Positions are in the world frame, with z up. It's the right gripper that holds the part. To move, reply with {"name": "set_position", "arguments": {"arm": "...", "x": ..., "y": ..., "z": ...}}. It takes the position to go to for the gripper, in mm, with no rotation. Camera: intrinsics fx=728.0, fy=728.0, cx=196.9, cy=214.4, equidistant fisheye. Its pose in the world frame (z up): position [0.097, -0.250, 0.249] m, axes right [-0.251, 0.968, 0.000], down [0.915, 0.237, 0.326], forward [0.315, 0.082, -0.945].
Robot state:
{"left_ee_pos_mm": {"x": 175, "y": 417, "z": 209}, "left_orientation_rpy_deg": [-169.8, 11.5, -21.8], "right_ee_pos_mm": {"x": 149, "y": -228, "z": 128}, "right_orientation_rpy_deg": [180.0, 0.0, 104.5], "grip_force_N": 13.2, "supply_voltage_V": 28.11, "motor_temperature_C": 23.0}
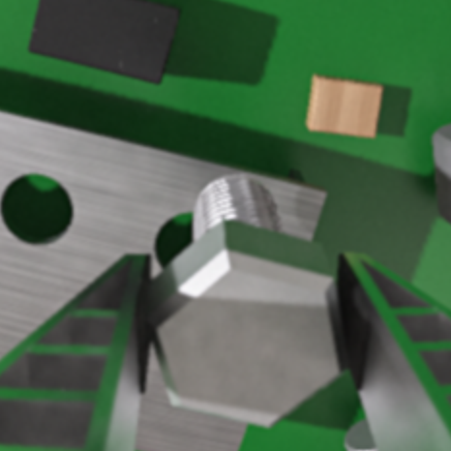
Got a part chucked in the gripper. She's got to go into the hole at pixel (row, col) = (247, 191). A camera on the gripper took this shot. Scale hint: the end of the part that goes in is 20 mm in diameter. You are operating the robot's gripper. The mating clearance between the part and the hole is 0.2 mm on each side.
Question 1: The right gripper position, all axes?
{"x": 149, "y": -228, "z": 128}
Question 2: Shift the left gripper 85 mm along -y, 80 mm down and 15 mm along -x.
{"name": "set_position", "arguments": {"arm": "left", "x": 160, "y": 332, "z": 129}}
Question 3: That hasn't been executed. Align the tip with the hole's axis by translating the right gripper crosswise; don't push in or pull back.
{"name": "set_position", "arguments": {"arm": "right", "x": 168, "y": -234, "z": 128}}
